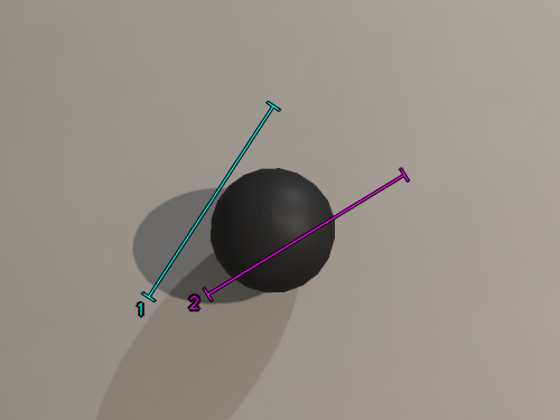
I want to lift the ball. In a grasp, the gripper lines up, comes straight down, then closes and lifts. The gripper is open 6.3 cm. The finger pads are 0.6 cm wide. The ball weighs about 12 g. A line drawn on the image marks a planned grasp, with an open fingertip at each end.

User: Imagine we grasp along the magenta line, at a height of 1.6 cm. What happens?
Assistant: It's held firmly, and lifts cleanly.
